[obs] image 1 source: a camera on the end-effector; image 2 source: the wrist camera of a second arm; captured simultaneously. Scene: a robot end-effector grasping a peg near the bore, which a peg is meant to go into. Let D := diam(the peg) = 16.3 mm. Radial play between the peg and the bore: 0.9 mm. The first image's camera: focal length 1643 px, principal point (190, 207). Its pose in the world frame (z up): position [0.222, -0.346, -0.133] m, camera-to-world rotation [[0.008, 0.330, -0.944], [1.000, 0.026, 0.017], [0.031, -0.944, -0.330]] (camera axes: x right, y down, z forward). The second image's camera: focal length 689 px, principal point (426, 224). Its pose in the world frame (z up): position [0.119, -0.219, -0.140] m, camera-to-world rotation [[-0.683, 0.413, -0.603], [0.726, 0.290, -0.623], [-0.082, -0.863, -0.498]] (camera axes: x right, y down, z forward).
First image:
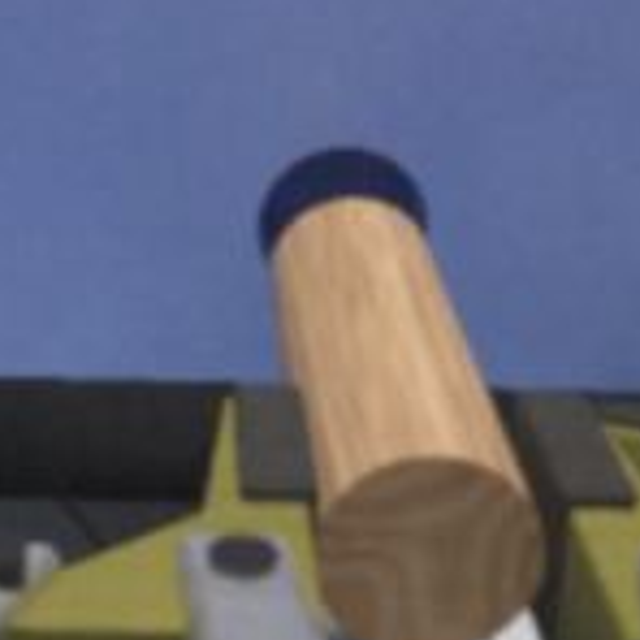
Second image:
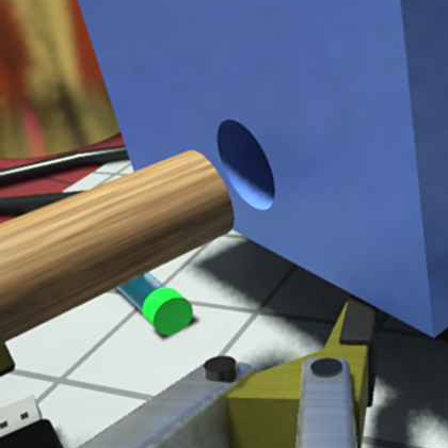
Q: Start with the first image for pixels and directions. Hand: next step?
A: Shift the peg 2 mm to the near side. Then push it straight in.
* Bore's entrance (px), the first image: (342, 228)
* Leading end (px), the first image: (351, 275)
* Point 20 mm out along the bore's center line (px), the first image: (363, 301)
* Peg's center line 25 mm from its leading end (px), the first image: (380, 383)
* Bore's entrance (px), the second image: (245, 165)
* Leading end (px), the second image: (207, 192)
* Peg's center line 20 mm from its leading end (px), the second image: (100, 239)
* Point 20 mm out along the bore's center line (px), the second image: (146, 208)
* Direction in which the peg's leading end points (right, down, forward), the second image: [0.68, -0.41, 0.60]
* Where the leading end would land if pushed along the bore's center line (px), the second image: (247, 174)
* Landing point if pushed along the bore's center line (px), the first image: (343, 245)
